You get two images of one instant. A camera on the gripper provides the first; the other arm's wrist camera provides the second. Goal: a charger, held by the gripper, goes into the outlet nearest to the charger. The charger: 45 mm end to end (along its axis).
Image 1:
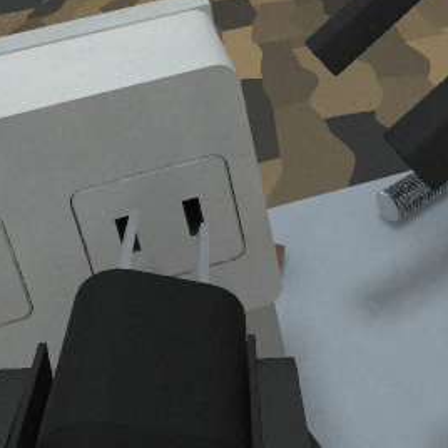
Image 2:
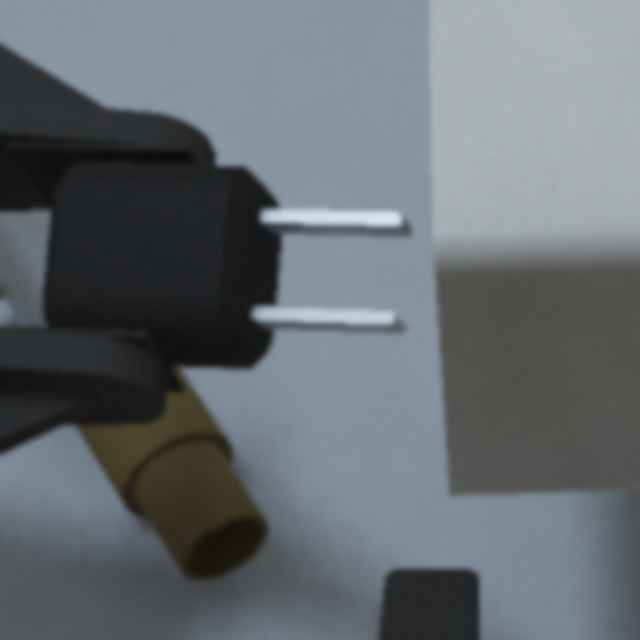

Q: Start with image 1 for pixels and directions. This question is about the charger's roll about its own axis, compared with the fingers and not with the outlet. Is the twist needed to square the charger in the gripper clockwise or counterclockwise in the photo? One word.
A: counterclockwise
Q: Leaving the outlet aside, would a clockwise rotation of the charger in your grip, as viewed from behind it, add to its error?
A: Yes
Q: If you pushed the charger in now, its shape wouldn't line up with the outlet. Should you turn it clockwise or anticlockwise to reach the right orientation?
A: Turn it anticlockwise.
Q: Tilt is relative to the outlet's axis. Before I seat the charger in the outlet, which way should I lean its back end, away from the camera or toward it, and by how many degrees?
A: Toward the camera, by 7 degrees.
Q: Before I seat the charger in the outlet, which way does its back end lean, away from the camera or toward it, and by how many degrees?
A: Away from the camera, by 7 degrees.
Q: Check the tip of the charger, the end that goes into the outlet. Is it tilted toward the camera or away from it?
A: Toward the camera
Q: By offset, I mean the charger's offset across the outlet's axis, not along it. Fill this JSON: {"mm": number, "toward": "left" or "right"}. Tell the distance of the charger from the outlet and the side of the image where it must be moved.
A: {"mm": 0.9, "toward": "left"}
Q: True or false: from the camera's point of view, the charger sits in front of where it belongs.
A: True
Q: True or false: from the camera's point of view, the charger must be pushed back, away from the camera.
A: True
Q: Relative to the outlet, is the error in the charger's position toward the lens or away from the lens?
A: Toward the lens
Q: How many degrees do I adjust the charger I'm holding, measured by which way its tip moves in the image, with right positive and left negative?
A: -8°
